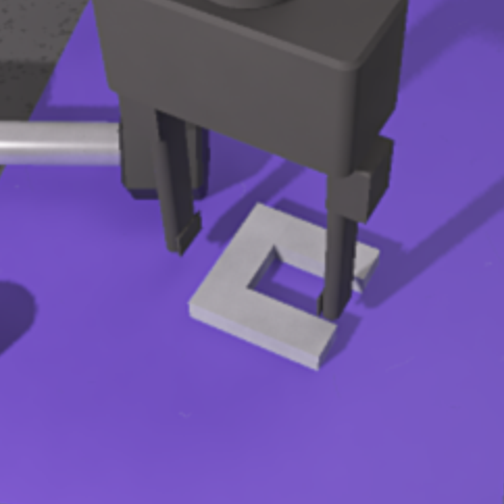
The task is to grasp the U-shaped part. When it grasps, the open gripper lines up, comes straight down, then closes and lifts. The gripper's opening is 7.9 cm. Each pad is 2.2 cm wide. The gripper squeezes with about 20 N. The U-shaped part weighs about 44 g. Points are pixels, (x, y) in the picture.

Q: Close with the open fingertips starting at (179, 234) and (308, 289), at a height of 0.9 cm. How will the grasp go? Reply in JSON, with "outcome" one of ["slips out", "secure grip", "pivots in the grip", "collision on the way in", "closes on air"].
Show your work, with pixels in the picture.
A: Way in: clear.
The fingers overlap it by 0.4 cm from their tips.
Width at the pads: 2.1 cm
Once gripped, the pads press on it head-on.
Weight: about 44 g
Center of mass: (278, 279), 2.1 cm horizontally from the middle of where it's gripped
The pads can hold that.
Answer: {"outcome": "secure grip"}
